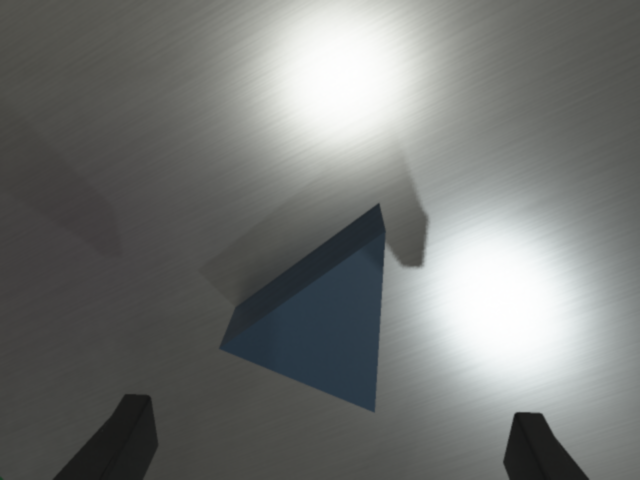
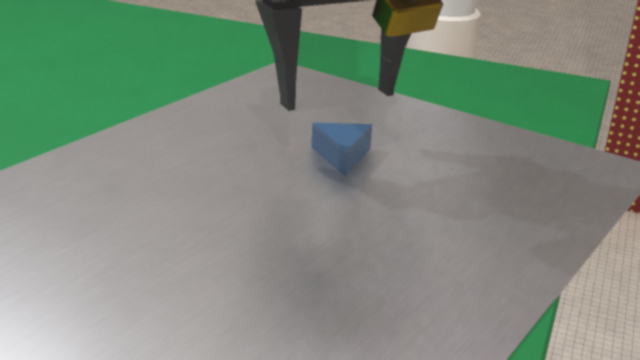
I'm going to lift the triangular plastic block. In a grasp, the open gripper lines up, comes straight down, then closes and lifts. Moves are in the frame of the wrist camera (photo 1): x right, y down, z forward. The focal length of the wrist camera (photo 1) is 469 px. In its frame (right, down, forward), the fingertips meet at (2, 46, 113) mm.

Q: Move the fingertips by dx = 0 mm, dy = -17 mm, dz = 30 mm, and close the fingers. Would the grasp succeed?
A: Yes
